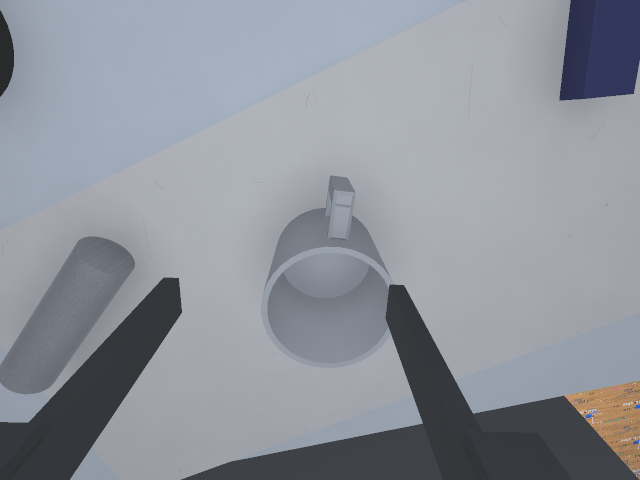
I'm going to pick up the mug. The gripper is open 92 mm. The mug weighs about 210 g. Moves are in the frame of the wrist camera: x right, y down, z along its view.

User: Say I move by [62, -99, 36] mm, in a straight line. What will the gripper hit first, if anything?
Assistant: Nothing

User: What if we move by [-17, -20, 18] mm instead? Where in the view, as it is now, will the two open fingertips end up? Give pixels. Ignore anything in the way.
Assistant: [160, 248] and [346, 255]

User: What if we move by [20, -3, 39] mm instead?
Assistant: [245, 279] and [410, 284]

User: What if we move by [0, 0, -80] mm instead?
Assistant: [40, 349] and [452, 360]

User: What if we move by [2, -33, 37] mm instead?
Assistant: [210, 223] and [377, 229]

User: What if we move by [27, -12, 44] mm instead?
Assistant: [258, 262] and [418, 267]

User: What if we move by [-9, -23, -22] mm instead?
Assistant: [136, 243] and [375, 251]

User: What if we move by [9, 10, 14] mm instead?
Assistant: [211, 310] and [400, 315]

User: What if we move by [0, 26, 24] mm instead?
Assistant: [199, 338] and [378, 342]
